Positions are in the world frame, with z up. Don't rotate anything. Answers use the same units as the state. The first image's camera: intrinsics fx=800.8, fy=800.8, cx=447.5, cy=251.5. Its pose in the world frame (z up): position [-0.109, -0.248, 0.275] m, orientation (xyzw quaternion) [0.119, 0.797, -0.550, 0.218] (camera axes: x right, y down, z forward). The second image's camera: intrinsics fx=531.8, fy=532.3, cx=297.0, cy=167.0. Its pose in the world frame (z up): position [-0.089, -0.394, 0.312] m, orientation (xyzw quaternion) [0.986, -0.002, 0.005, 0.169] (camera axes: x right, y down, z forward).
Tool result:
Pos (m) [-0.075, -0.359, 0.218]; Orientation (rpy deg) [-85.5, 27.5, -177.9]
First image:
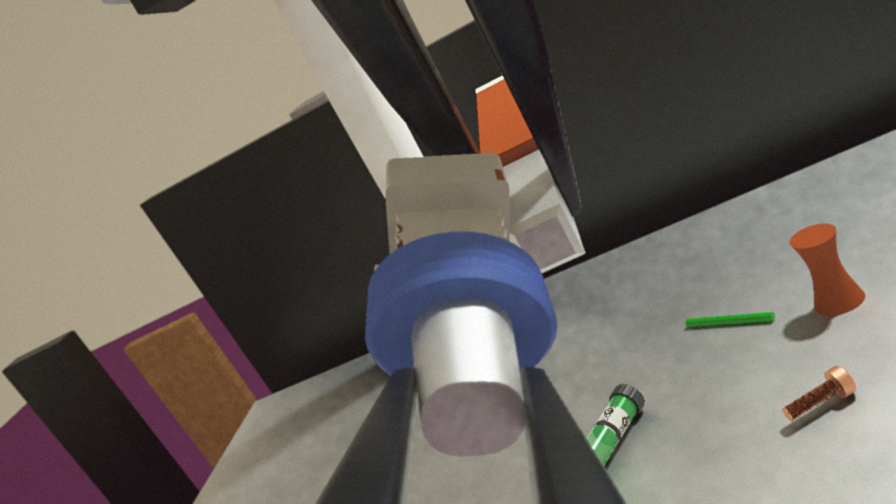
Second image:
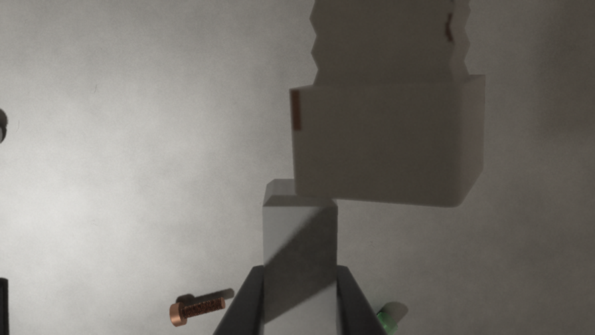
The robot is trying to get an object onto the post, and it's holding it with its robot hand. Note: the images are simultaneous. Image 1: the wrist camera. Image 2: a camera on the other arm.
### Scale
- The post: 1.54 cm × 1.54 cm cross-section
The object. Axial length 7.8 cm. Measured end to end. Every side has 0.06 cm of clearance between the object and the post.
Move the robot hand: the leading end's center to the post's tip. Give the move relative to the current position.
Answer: [-0.016, -0.010, -0.023]
